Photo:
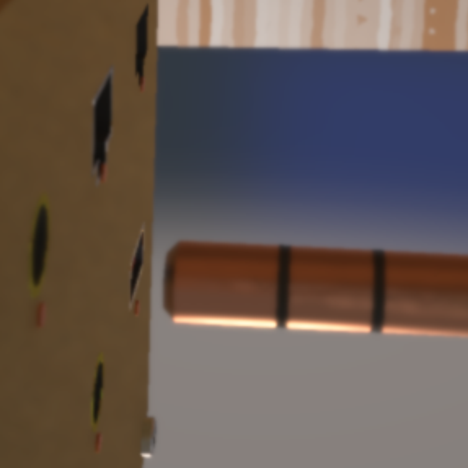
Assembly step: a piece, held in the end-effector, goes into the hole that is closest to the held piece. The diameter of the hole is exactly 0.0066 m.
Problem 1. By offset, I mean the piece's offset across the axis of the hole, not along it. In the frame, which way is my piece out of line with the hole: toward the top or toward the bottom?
bottom
